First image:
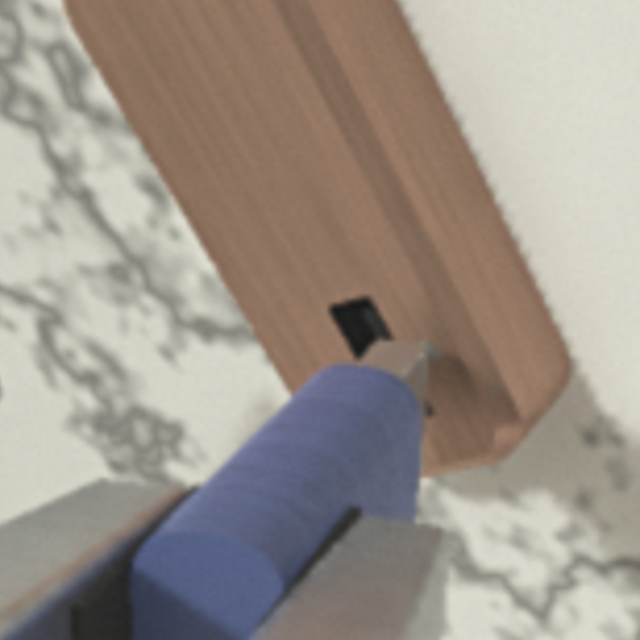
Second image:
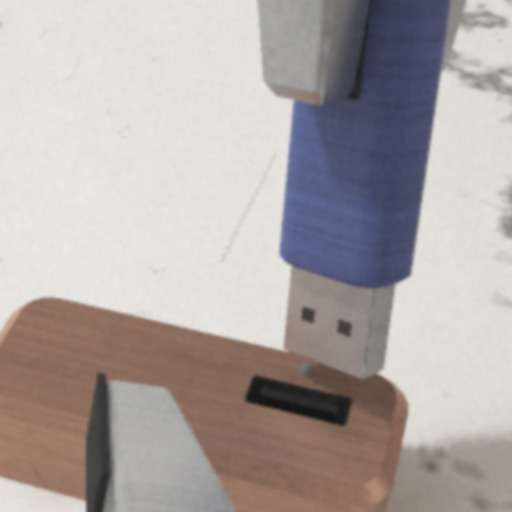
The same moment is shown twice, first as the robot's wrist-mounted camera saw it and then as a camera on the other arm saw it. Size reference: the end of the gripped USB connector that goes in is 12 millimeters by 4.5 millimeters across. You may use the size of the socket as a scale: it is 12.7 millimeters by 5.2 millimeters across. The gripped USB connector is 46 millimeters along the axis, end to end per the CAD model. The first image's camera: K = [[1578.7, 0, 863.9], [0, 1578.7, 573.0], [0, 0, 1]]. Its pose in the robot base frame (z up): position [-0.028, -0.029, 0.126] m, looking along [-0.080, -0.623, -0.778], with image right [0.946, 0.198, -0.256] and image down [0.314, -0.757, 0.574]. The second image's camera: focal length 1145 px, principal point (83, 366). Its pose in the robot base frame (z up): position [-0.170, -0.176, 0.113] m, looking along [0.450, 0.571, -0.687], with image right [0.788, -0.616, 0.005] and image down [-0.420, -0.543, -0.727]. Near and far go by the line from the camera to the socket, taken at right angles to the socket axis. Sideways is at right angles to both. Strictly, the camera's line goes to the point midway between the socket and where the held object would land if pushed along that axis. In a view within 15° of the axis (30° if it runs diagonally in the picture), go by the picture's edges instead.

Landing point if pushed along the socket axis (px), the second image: (326, 387)
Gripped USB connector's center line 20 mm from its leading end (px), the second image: (351, 201)
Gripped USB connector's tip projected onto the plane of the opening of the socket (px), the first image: (425, 381)
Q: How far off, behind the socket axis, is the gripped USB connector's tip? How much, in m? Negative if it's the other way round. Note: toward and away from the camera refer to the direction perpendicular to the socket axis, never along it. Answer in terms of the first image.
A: -0.0021
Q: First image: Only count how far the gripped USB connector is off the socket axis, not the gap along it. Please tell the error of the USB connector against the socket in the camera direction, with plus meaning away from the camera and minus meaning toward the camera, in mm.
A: -2.1 mm
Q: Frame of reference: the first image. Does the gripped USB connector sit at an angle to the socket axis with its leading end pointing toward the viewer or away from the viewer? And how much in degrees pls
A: 18 degrees away
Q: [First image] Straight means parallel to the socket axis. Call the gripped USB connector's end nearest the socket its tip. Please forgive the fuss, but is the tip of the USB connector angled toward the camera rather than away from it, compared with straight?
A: No
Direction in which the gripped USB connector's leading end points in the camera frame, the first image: [0.00, -0.43, 0.91]
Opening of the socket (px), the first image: (381, 361)
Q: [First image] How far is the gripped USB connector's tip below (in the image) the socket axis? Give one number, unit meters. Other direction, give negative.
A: +0.0040
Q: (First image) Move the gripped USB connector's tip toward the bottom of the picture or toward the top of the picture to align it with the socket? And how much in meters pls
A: 0.0040 m up
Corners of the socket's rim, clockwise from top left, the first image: (325, 306), (369, 294), (436, 415), (392, 425)
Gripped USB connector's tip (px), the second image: (332, 360)
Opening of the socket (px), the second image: (298, 400)
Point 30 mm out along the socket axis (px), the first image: (189, 543)
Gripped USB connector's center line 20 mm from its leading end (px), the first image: (333, 489)
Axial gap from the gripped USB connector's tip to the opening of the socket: 0.0046 m
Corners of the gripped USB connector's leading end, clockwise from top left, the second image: (281, 349), (304, 340), (384, 370), (362, 381)
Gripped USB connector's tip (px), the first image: (401, 405)
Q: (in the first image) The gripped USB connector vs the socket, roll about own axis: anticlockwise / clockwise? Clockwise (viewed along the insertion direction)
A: Clockwise
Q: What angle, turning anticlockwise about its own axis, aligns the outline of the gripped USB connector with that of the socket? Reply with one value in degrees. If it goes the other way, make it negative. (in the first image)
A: +28
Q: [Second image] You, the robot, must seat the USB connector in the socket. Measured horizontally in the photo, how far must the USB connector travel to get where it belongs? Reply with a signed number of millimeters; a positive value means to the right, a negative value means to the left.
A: -3.0 mm
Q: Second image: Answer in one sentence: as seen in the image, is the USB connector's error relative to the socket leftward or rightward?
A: Its error is rightward.
